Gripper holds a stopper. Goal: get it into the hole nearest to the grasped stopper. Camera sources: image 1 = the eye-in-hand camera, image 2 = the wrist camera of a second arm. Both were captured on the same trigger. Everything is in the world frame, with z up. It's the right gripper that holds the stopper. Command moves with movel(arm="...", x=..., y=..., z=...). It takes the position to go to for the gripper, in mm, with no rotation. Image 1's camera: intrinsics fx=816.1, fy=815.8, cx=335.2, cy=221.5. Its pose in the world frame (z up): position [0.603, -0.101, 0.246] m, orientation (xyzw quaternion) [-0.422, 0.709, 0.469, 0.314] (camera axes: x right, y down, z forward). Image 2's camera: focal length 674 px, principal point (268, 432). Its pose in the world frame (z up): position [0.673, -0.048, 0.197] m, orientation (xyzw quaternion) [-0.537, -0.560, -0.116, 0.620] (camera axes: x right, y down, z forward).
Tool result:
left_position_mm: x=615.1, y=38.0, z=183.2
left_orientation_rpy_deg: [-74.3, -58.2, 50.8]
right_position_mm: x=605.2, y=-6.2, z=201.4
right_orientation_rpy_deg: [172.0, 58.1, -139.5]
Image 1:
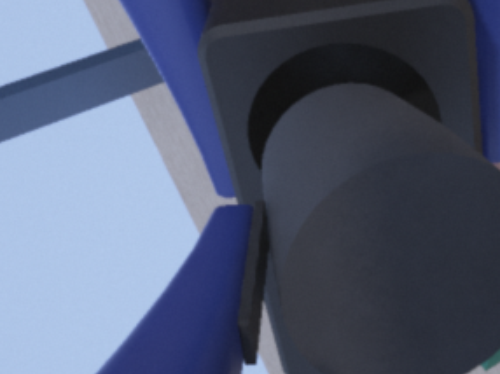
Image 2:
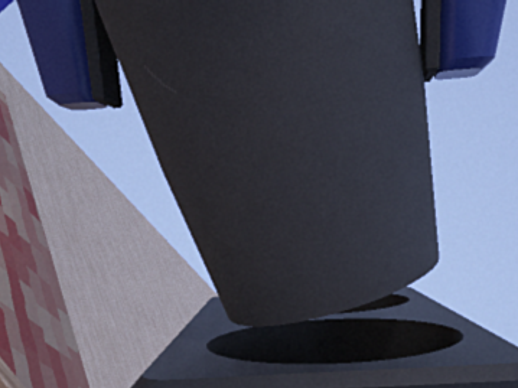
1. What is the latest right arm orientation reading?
[172.0, 58.1, -139.5]

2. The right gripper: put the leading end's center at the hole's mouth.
movel(arm="right", x=610.2, y=-3.7, z=198.2)
